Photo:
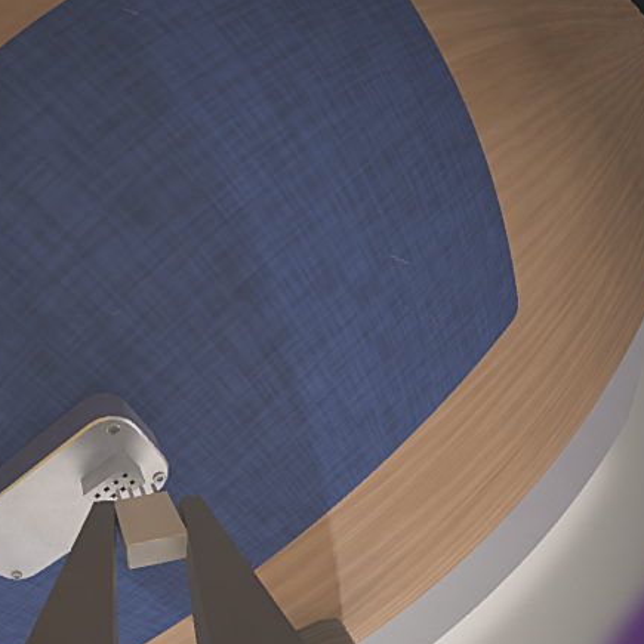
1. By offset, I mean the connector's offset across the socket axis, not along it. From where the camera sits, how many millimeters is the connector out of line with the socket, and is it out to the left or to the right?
5.5 mm, to the right
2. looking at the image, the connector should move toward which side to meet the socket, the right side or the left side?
the left side
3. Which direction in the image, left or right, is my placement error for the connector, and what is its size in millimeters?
Right, 5.5 mm
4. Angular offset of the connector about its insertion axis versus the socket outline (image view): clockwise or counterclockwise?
clockwise
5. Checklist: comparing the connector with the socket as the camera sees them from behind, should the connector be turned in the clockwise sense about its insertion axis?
No
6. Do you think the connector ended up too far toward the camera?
No
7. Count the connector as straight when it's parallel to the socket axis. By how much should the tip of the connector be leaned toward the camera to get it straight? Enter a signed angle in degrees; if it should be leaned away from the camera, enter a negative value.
7°
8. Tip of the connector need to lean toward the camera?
Yes
